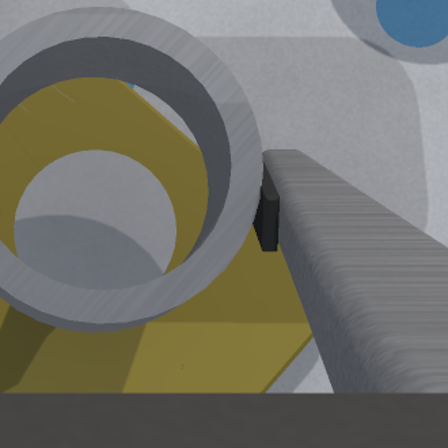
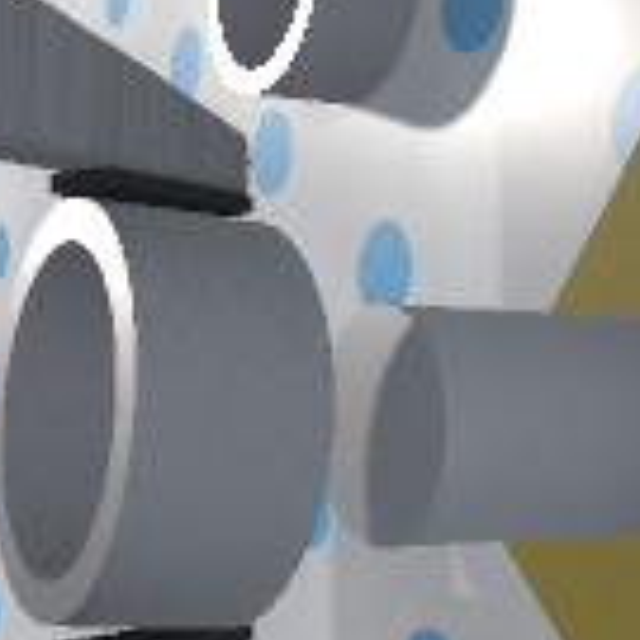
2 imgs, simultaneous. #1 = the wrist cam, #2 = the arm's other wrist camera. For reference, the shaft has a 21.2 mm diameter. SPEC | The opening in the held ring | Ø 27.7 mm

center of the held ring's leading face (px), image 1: (94, 187)
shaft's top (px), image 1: (95, 229)
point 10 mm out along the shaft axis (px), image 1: (93, 217)
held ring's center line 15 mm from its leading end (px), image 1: (102, 162)
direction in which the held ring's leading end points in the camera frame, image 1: [-0.07, 0.22, 0.97]
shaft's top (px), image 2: (377, 426)
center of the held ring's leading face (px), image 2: (233, 424)
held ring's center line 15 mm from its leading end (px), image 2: (66, 411)
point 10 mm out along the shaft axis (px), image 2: (274, 426)
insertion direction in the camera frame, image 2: [0.89, 0.00, 0.46]
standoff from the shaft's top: 12.1 mm
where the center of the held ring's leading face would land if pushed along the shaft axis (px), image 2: (357, 424)
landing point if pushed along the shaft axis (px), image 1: (96, 203)
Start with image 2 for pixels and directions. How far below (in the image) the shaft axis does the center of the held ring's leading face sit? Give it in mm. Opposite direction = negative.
-0.1
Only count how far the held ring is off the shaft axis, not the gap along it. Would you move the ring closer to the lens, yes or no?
Yes
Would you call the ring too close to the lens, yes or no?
No
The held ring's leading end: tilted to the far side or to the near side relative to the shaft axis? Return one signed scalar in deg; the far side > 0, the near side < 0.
0
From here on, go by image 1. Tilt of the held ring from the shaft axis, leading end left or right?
left
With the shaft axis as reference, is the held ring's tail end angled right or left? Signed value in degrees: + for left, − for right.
-4
